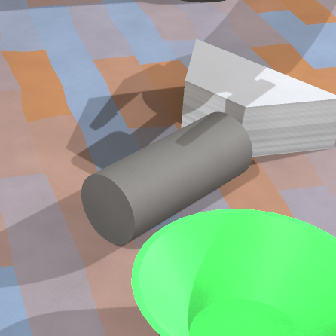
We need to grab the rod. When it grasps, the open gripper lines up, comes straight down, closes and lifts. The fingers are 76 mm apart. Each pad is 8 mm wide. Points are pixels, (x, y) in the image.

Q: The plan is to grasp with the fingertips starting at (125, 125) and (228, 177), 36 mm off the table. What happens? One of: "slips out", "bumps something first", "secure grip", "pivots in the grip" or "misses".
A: slips out
